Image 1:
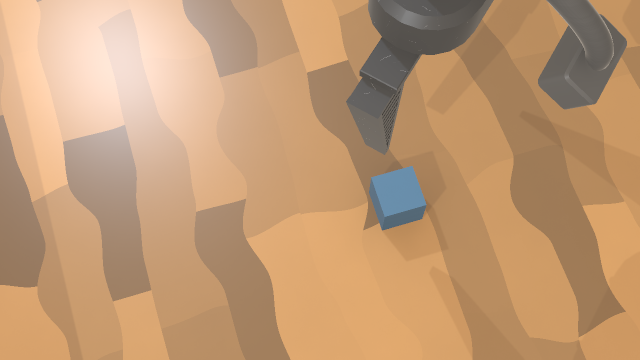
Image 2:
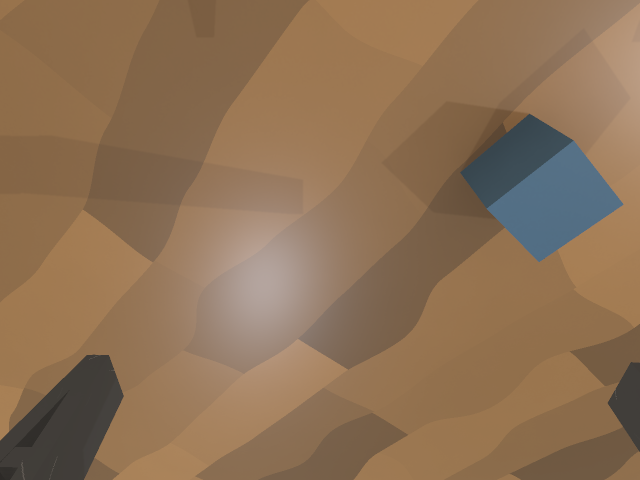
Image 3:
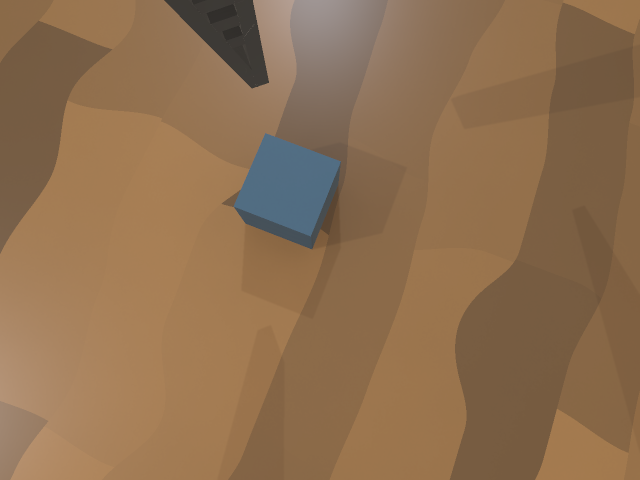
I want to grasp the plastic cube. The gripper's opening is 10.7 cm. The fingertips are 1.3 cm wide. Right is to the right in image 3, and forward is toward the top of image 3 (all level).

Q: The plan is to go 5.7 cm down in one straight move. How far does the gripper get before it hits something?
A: About 4.6 cm
